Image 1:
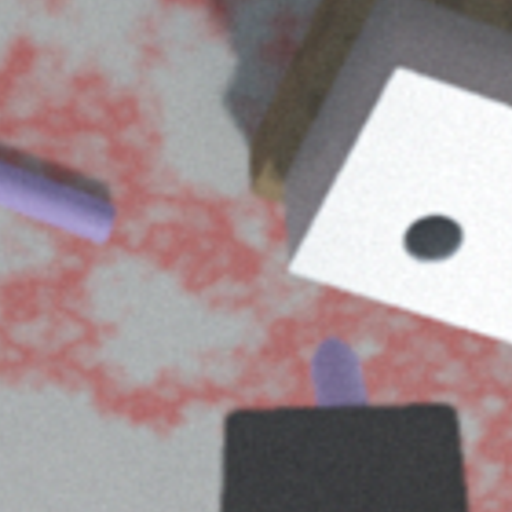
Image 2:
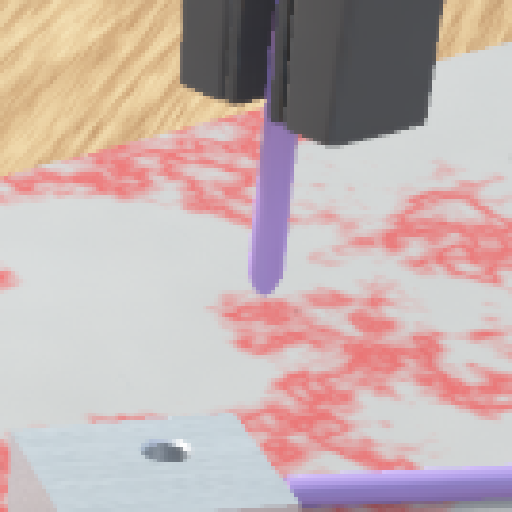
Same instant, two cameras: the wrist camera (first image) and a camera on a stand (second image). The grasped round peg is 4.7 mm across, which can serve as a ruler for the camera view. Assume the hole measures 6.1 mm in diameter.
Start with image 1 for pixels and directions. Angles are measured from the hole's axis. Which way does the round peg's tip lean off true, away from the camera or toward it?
Away

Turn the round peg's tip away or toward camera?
toward

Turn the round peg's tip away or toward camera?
toward

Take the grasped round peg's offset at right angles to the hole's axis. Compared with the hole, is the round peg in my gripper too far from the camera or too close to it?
It's too close to the camera.

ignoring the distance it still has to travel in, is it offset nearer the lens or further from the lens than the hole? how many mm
nearer the lens, 6.0 mm

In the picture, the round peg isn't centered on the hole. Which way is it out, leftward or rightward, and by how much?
Leftward, 11.5 mm

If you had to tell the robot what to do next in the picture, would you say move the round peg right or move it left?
I'd say move it right.

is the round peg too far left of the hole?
yes
